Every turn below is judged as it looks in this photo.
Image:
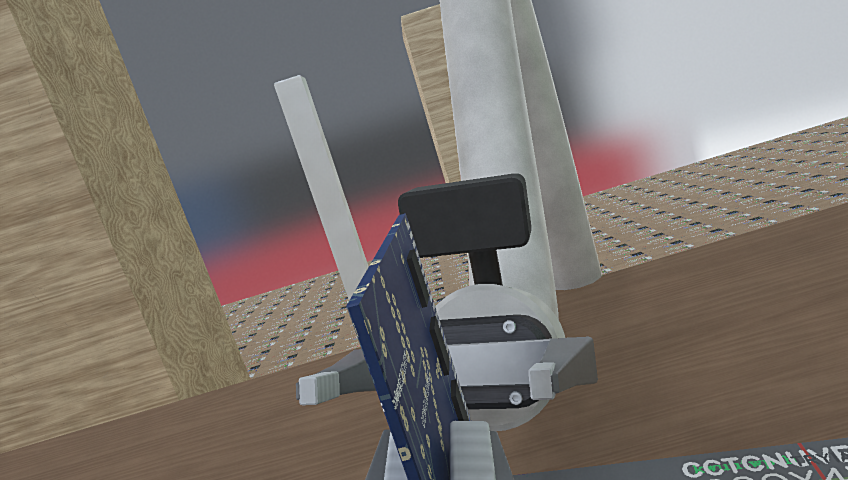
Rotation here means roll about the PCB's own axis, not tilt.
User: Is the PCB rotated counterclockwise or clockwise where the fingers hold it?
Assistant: Counterclockwise

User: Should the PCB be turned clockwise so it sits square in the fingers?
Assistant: Yes
